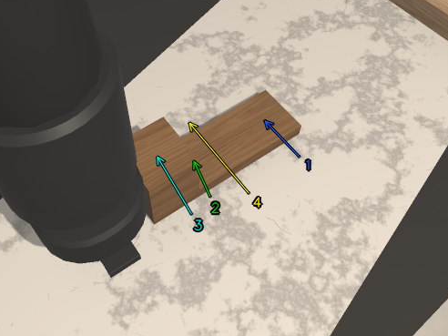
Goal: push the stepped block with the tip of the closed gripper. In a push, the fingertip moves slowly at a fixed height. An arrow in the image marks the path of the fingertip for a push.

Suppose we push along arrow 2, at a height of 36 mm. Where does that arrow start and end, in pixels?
From (210, 196) to (194, 161)

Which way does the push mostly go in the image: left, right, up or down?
up

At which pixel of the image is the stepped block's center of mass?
(187, 159)

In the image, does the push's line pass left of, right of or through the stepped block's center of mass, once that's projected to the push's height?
Through it

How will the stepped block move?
It slides along with almost no turn.
